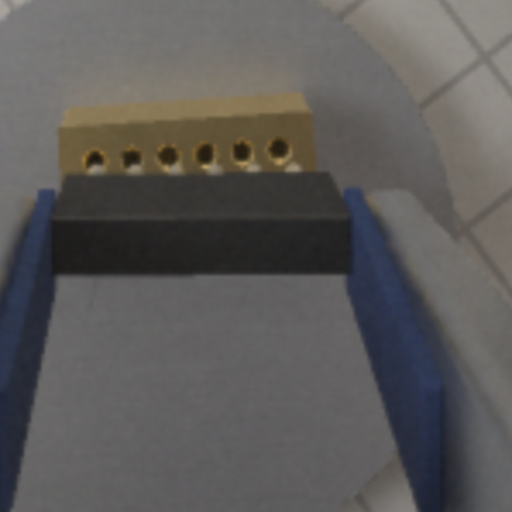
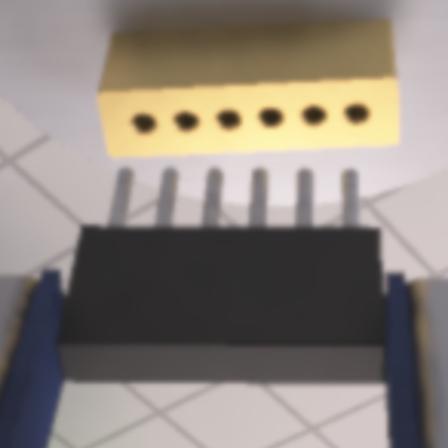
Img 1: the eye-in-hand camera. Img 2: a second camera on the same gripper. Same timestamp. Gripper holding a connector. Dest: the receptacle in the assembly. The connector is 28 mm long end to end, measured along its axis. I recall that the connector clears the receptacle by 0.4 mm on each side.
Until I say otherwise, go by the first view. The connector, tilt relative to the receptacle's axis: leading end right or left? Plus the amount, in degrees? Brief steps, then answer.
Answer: Leading end at (195, 172)
20 mm back along its center line: (199, 221)
If it were straight, that would be at (198, 221)
The difference has a component of 1.4 px right
At about 8.97 px/mm, that's 1.4 / 8.97 = 0.2 mm
Its back end leans asin(0.2 / 20) = 1° that way, so its leading end points left
So: 1° left
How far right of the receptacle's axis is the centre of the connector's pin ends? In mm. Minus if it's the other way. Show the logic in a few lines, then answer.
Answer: Leading end at (195, 172), receptacle at (187, 156)
Gap along the axis ≈ 9.5 mm
Pushed straight in, it lands at (194, 153)
Its miss has a component of 7.1 px right
Scale that way ≈ 7.26 px/mm
Offset = 7.1 / 7.26 = 1.0 mm
So: 1.0
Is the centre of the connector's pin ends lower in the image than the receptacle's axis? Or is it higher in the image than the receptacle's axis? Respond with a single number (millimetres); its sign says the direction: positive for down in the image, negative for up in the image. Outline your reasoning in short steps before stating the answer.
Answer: Leading end at (195, 172), receptacle at (187, 156)
Gap along the axis ≈ 9.5 mm
Pushed straight in, it lands at (194, 153)
Its miss has a component of 3.2 px up in the image
Scale that way ≈ 7.52 px/mm
Offset = 3.2 / 7.52 = 0.4 mm
So: -0.4
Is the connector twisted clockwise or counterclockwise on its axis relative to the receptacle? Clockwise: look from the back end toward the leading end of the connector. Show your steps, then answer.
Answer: Across its leading end, its midline runs from (91, 172) to (298, 171)
Matched to the receptacle, that would run from (91, 179) to (298, 165)
So it's rolled about 3° clockwise
So: Clockwise
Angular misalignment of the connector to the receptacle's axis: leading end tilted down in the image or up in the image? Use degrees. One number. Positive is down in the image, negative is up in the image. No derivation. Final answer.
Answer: 0
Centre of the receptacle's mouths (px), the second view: (249, 119)
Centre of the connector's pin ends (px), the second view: (237, 174)
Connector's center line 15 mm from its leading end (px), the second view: (229, 268)
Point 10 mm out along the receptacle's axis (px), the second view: (246, 174)
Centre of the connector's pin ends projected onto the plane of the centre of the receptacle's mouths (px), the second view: (241, 121)
